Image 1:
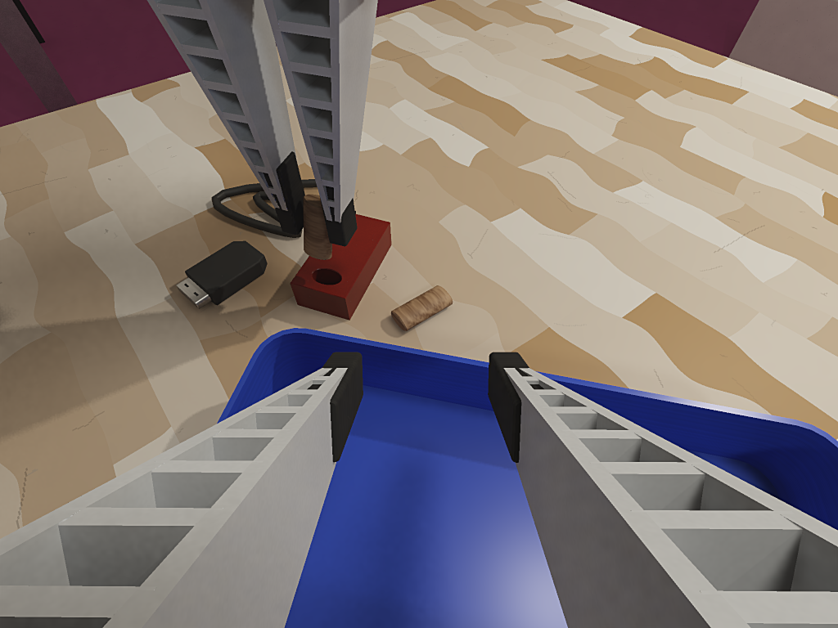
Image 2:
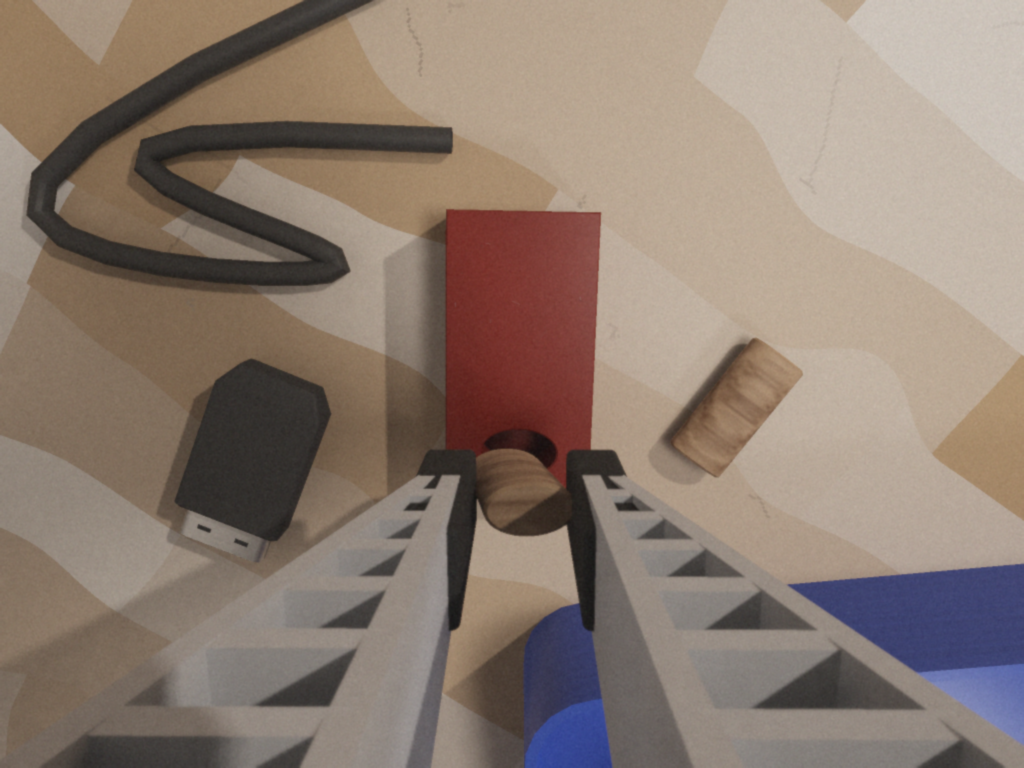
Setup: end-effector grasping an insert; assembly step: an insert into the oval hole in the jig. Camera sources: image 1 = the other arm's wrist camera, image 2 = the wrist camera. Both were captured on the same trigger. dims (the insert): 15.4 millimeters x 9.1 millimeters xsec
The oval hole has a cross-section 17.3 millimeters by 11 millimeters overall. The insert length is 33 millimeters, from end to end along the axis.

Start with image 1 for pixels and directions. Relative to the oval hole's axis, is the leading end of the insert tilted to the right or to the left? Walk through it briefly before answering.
Leading end at (317, 253)
30 mm back along its center line: (318, 206)
If it were straight, that would be at (306, 208)
The difference has a component of 12.4 px to the right
At about 2.15 px/mm, that's 12.4 / 2.15 = 5.8 mm
Its tail end leans asin(5.8 / 30) = 11° that way, so its leading end points to the left
So: left
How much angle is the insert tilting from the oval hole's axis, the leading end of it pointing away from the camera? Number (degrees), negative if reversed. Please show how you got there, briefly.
Leading end at (317, 253)
30 mm back along its center line: (318, 206)
If it were straight, that would be at (306, 208)
The difference has a component of 0.5 px further from the camera
At about 1.35 px/mm, that's 0.5 / 1.35 = 0.4 mm
Its tail end leans asin(0.4 / 30) = 1° that way, so its leading end points nearer to the camera
So: -1
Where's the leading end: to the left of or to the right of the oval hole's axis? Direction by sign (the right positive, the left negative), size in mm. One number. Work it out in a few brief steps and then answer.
Leading end at (317, 253), oval hole at (326, 276)
Gap along the axis ≈ 15.7 mm
Pushed straight in, it lands at (322, 273)
Its miss has a component of 3.1 px to the left
Scale that way ≈ 1.84 px/mm
Offset = 3.1 / 1.84 = 1.7 mm
So: -1.7
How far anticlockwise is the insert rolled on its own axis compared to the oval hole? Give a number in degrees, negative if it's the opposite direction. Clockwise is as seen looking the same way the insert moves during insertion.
1
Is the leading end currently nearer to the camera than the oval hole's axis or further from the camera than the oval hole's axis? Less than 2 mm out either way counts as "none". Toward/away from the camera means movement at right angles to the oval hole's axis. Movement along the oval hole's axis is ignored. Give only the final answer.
further
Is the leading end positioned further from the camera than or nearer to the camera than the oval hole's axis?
further
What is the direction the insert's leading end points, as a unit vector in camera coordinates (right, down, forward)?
[-0.19, 0.65, 0.74]
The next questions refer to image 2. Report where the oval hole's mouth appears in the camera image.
(518, 453)
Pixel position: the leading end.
(504, 470)
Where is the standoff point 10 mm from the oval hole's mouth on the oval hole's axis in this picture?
(518, 466)
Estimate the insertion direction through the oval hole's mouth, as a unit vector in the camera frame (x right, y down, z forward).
[0.01, -0.20, 0.98]
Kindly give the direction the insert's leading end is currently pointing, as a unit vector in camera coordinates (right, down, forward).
[-0.14, -0.08, 0.99]
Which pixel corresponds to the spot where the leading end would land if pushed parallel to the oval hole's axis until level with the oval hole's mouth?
(506, 448)
